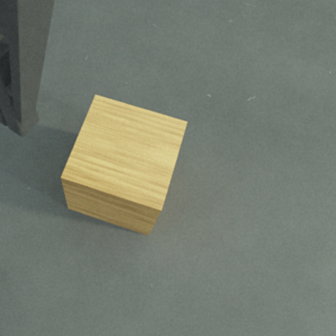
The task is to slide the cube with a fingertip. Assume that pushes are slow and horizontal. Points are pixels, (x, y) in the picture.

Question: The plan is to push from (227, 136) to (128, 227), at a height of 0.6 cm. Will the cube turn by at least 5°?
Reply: Yes
